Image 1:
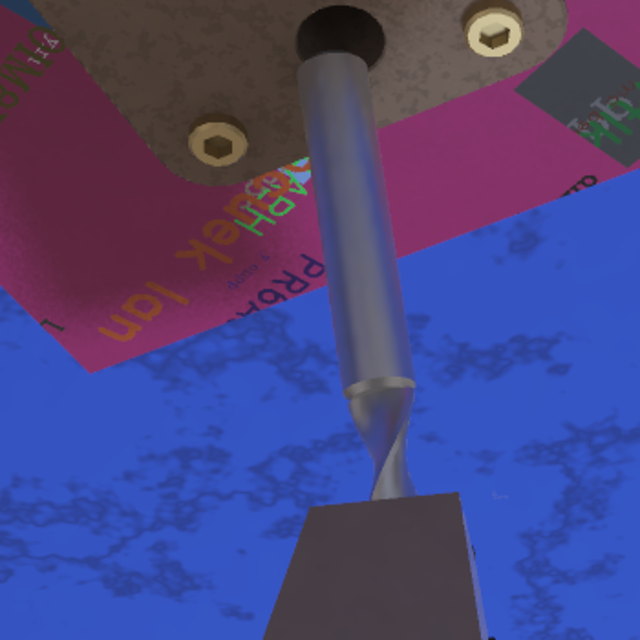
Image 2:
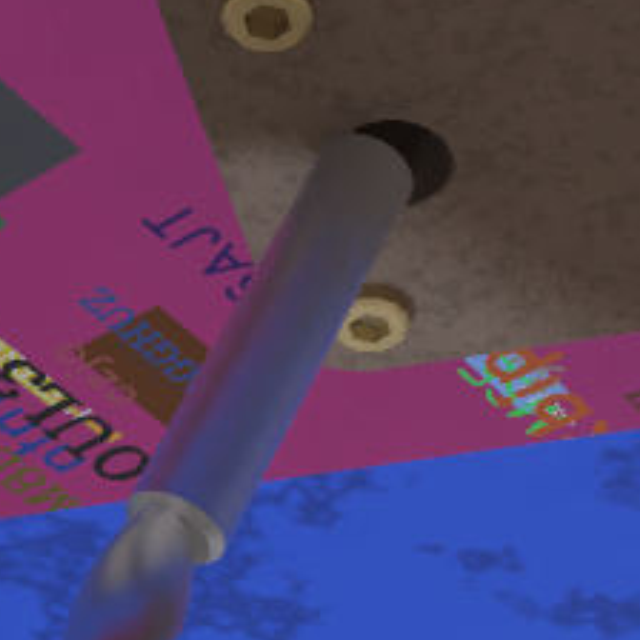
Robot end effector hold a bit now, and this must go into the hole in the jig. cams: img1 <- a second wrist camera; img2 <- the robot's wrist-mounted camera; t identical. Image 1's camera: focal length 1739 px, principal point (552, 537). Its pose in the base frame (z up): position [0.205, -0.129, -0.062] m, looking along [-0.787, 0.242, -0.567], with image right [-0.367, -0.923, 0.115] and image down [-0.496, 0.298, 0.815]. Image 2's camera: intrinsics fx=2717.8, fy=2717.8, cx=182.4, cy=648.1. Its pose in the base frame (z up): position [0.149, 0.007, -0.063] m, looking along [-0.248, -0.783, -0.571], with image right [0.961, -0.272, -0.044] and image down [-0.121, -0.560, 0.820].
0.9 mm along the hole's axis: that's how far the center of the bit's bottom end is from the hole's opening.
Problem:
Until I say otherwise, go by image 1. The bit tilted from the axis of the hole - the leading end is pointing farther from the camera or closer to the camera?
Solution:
Closer

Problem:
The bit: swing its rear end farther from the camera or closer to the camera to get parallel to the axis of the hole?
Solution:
Closer

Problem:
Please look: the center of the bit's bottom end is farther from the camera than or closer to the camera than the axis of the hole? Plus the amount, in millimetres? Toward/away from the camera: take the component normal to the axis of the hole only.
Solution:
Farther, 1.3 mm

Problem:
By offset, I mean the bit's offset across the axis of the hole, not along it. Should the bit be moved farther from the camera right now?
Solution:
No

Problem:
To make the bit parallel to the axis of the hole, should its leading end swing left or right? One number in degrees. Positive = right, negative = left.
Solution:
4

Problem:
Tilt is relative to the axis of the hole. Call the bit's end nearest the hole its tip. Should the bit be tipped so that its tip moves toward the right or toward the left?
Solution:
Its tip should move toward the right.
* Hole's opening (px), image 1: (341, 42)
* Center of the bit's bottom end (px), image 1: (331, 65)
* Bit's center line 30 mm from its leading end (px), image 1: (387, 445)
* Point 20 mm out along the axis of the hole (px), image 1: (354, 236)
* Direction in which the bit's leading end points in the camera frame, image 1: [-0.16, -0.96, 0.24]
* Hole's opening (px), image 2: (390, 167)
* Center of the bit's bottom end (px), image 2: (370, 164)
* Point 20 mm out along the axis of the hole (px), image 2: (390, 461)
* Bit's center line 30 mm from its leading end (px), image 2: (138, 594)
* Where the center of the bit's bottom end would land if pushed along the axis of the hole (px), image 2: (370, 152)
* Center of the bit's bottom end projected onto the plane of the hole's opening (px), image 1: (330, 57)

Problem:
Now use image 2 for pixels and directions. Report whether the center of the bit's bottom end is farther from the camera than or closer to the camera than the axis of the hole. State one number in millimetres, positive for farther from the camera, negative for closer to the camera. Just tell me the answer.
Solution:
-1.1

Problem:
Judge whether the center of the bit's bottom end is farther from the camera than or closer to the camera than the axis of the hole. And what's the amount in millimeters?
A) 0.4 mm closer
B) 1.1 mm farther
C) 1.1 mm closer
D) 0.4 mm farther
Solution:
C

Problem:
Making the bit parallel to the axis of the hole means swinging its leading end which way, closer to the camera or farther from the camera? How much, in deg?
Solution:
0°
